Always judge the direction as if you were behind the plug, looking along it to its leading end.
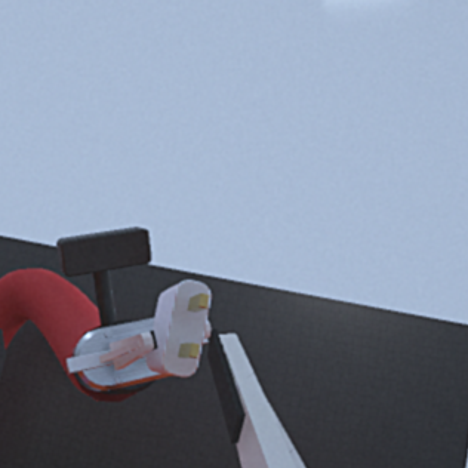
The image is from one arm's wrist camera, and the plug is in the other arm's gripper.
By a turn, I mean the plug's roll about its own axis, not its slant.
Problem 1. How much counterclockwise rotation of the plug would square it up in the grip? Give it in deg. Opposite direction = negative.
-25
